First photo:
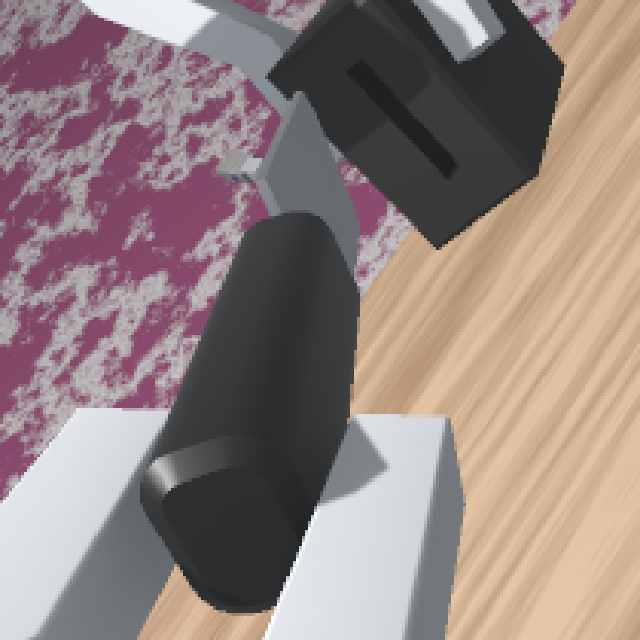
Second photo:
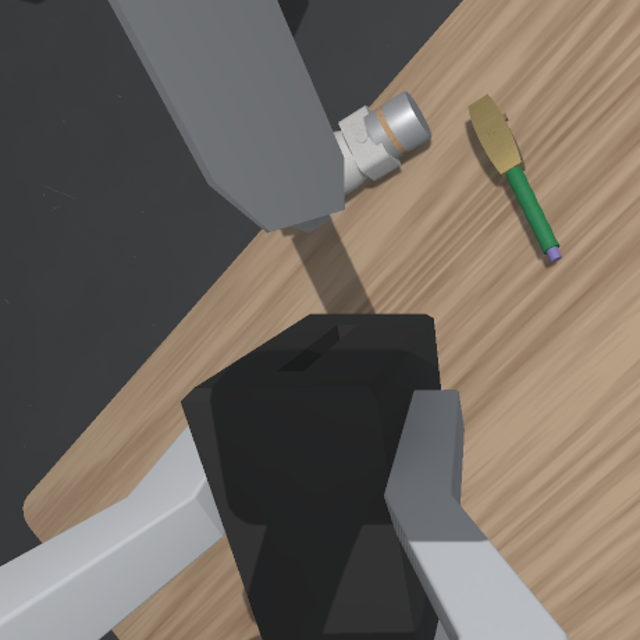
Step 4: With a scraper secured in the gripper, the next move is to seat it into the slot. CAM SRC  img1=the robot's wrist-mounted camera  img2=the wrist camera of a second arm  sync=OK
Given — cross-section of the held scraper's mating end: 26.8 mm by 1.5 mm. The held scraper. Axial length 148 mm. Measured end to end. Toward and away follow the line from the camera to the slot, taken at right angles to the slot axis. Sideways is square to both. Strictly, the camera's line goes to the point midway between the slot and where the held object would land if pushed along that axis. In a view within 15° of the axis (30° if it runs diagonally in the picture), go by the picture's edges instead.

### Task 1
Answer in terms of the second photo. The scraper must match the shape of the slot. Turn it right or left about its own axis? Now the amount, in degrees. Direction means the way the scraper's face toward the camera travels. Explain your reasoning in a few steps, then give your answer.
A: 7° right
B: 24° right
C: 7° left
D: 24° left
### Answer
Across its tip, its midline runs from (268, 232) to (343, 210)
Matched to the slot, that would run from (286, 226) to (327, 215)
So it's rolled about 24° left
Answer: B
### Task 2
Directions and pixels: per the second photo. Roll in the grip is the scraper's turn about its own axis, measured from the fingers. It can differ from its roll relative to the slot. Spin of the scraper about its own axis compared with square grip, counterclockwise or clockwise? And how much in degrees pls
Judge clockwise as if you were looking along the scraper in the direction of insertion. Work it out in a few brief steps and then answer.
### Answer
Across its tip, its midline runs from (268, 232) to (343, 210)
Square in the fingers, that would run from (261, 235) to (350, 207)
So it's rolled about 15° counterclockwise
Answer: 15° counterclockwise
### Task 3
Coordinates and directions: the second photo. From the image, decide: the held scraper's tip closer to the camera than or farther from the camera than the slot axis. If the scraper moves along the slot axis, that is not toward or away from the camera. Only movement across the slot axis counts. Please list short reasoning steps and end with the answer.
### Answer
The second photo: tip at (308, 220), slot at (322, 345)
The first photo: tip at (330, 152), slot at (406, 121)
Let g be the gap along the axis, d the offset away from the second photo's camera, and s the offset to the right in the second photo
s ≈ 1.9 mm
In the second photo it looks 20.6 mm out along the axis: 0.96 g + 0.28 d = 20.6
In the first photo it looks -9.9 mm across the axis (right is positive): 1.0 d + 0.04 s = -9.9
Solving: g = 24.4 mm, d = -10.0 mm
Answer: Closer
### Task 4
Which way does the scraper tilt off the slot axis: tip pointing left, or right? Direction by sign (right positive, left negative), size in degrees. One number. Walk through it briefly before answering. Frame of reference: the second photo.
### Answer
Tip at (308, 220)
20 mm back along its center line: (244, 84)
If it were straight, that would be at (281, 78)
The difference has a component of 39.4 px left
At about 7.48 px/mm, that's 39.4 / 7.48 = 5.3 mm
Its rear end leans asin(5.3 / 20) = 15° that way, so its tip points right
Answer: 15
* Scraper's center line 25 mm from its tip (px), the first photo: (322, 184)
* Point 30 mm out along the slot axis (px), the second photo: (289, 182)
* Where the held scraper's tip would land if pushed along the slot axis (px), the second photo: (335, 358)
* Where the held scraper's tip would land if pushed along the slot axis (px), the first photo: (358, 105)
